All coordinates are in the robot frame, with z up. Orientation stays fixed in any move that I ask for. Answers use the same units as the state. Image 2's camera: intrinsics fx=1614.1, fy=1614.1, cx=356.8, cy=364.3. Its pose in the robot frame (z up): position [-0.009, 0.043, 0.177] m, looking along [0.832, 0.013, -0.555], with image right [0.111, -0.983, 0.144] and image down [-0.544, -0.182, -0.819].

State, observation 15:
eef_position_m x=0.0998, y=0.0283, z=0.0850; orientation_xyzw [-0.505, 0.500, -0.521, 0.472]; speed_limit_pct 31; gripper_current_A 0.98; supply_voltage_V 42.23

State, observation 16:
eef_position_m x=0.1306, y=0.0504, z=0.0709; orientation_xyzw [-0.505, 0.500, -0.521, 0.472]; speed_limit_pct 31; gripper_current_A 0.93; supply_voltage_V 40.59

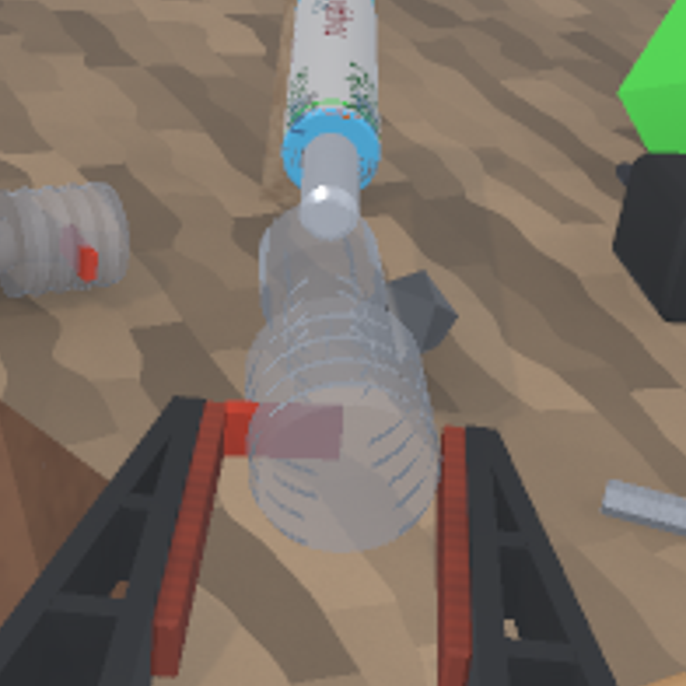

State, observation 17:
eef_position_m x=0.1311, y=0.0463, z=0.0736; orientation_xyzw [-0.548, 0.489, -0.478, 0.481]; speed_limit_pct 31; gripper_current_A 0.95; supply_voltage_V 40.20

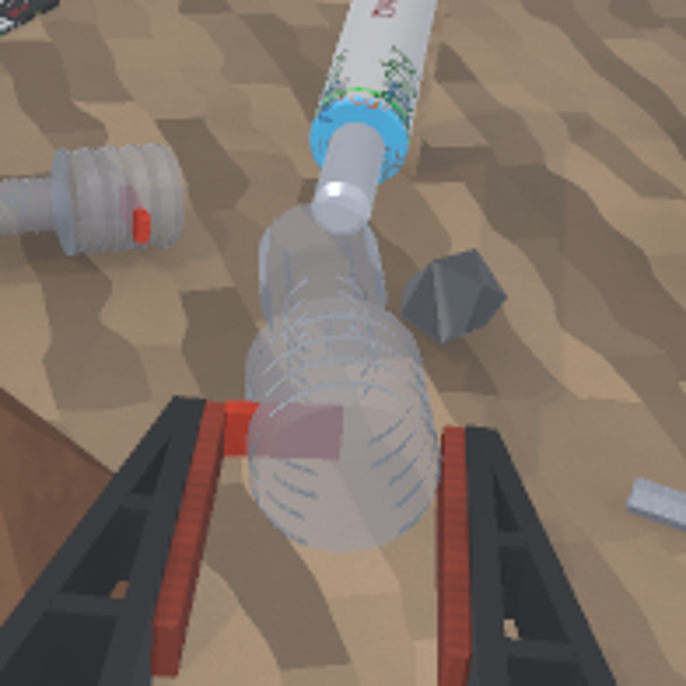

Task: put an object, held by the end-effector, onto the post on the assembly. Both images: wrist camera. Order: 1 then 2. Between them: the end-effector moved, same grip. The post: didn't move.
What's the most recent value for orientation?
[-0.548, 0.489, -0.478, 0.481]

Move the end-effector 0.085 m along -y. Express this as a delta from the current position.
x=0.0000, y=-0.0850, z=0.0000
